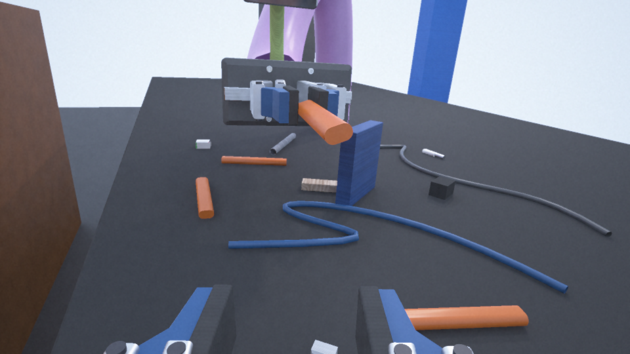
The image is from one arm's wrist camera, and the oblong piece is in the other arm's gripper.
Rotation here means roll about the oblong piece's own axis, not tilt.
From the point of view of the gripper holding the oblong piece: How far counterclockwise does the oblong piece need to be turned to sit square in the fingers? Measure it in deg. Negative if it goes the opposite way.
20
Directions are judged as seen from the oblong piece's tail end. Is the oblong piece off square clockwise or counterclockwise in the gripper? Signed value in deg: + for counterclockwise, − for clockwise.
-20
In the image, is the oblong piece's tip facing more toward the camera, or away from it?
Toward
